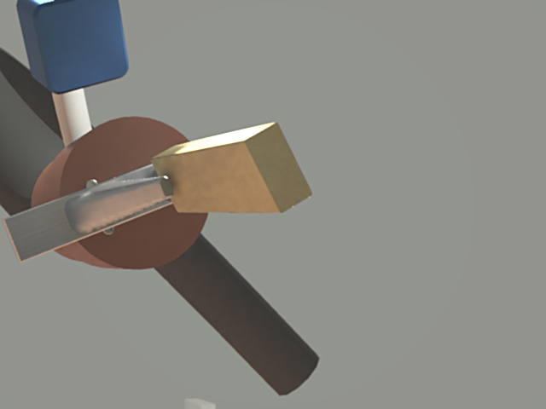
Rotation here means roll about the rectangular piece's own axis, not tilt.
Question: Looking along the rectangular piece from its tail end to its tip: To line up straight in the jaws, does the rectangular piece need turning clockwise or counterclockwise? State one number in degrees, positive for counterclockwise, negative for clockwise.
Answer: 8
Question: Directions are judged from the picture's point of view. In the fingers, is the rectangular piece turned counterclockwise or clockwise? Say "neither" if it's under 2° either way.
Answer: Counterclockwise
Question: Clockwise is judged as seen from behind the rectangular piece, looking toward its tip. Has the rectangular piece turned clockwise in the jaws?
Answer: Yes
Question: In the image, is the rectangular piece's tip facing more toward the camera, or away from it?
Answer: Toward
